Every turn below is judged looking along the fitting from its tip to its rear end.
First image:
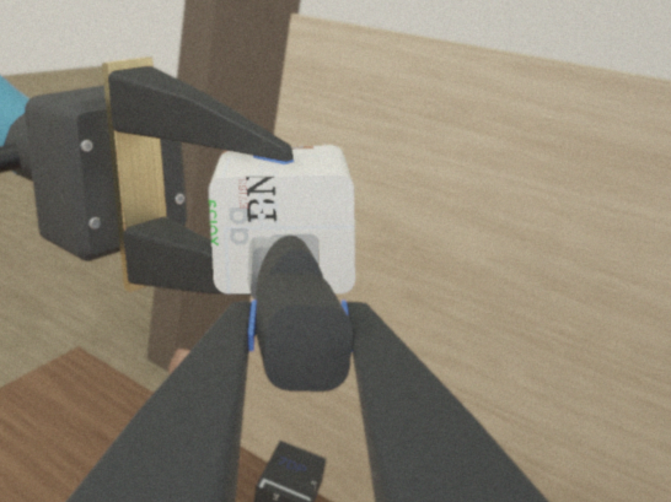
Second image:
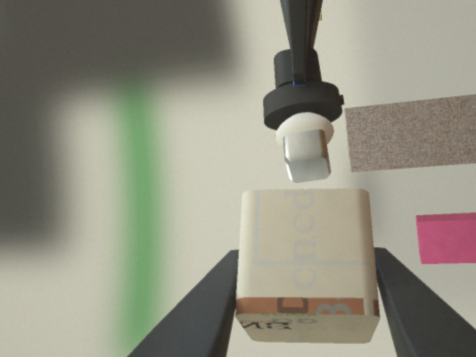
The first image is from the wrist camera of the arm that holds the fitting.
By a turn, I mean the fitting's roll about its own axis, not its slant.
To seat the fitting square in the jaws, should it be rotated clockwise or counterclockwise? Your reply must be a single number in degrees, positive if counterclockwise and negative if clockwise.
-5
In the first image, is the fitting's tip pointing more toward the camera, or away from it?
Away
